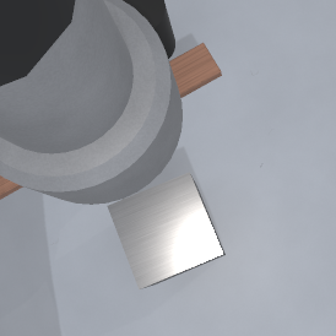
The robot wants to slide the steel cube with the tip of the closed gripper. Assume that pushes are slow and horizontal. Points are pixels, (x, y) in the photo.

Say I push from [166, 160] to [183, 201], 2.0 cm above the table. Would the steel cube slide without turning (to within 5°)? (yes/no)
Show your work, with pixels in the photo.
In the photo, it goes mostly down.
The center of mass is at [171, 232].
The push's line passes right of the center of mass.
Pushing down, right of the center of mass, turns it clockwise.
Answer: no
